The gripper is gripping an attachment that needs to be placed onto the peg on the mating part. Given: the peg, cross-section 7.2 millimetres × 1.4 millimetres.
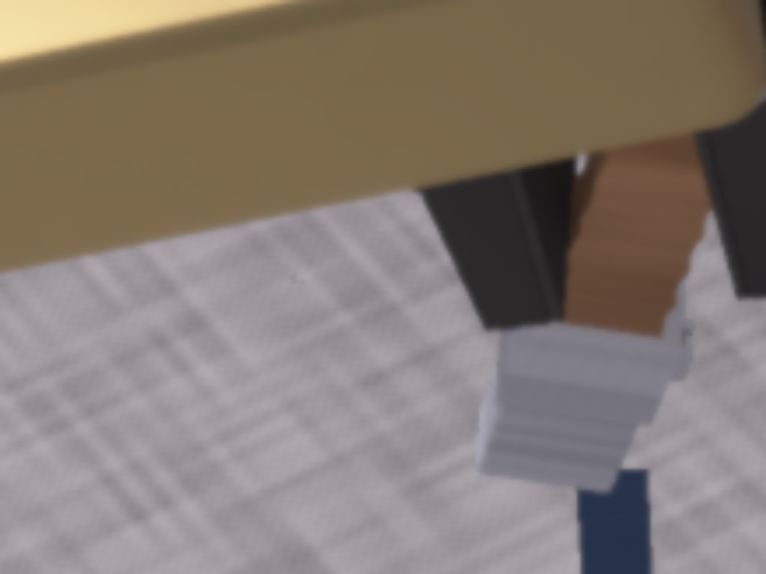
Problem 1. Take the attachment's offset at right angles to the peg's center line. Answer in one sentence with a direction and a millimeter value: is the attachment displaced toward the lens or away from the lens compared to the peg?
It is displaced 2 mm away from the lens.
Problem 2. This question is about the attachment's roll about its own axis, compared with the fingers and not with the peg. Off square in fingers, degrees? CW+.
+3.3°
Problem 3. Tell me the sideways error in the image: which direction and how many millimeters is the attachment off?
Left, 6 mm
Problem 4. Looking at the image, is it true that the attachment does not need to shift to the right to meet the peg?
No
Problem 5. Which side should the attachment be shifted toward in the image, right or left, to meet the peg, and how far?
Right, 6 mm
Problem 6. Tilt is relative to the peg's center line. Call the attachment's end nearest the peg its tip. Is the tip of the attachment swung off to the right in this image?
No.
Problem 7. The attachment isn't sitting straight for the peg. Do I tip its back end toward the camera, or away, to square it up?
Away
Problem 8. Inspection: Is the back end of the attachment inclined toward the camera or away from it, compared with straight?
The back end is inclined 9.6° toward the camera.
